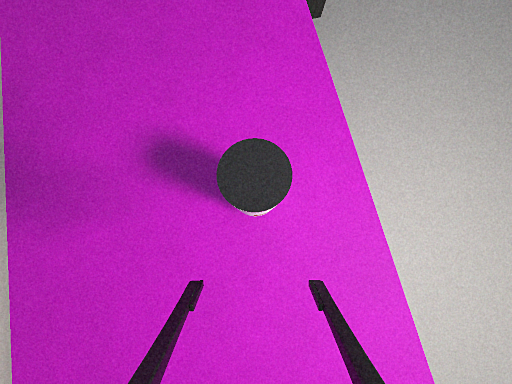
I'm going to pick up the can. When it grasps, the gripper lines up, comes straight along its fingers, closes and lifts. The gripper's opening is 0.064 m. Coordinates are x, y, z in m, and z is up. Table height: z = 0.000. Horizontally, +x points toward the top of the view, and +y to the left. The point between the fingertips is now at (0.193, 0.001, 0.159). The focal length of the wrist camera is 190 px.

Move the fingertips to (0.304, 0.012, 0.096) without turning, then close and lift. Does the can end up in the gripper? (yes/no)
no

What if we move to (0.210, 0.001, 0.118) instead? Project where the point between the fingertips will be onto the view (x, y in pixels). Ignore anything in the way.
(256, 245)

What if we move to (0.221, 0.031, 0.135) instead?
(215, 233)

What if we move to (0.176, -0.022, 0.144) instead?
(289, 302)

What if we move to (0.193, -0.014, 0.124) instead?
(275, 268)

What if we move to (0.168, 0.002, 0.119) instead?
(254, 300)

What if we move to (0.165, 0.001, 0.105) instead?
(256, 297)

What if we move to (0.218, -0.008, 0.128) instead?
(267, 236)

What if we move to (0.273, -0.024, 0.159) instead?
(292, 157)
